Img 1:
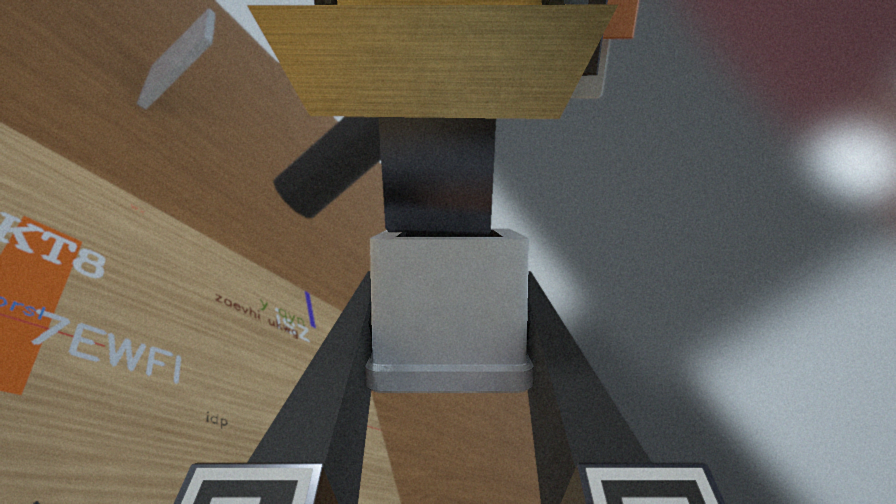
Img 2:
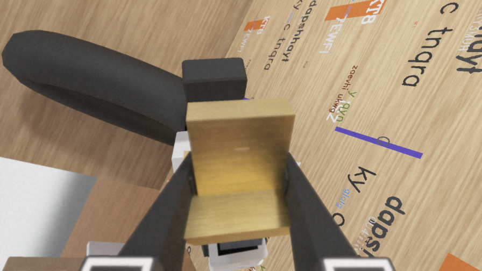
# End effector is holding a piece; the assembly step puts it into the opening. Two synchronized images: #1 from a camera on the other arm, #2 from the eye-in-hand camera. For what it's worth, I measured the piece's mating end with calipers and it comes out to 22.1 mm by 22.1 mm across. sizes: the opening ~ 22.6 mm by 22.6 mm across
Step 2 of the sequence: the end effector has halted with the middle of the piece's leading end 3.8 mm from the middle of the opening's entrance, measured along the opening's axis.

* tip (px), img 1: [441, 216]
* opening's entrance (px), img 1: [449, 232]
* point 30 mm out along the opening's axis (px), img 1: [449, 100]
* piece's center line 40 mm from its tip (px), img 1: [441, 22]
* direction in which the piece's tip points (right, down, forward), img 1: [0.00, 0.91, 0.41]
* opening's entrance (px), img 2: [235, 231]
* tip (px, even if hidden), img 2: [238, 229]
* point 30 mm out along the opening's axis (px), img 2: [238, 217]
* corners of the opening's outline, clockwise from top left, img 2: [213, 214], [250, 208], [258, 249], [218, 256]
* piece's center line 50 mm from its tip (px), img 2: [239, 168]
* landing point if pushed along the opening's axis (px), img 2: [238, 230]
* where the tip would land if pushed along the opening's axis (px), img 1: [441, 232]

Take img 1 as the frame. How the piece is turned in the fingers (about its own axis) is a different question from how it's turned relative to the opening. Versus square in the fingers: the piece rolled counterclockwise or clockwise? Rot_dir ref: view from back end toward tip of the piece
counterclockwise

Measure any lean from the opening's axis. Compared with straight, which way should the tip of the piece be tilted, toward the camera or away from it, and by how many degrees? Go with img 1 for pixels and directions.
Toward the camera, 18°

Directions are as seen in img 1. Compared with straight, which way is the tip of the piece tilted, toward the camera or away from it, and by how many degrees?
Away from the camera, 18°

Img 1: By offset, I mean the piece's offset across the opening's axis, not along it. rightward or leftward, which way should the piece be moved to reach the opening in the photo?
rightward

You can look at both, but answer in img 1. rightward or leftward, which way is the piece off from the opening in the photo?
leftward

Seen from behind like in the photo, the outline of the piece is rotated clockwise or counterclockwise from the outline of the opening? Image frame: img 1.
clockwise

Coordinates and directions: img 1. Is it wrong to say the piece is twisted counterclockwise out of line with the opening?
Yes

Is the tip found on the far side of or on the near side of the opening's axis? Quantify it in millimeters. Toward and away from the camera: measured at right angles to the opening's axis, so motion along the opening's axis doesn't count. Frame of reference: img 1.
near side, 0.1 mm
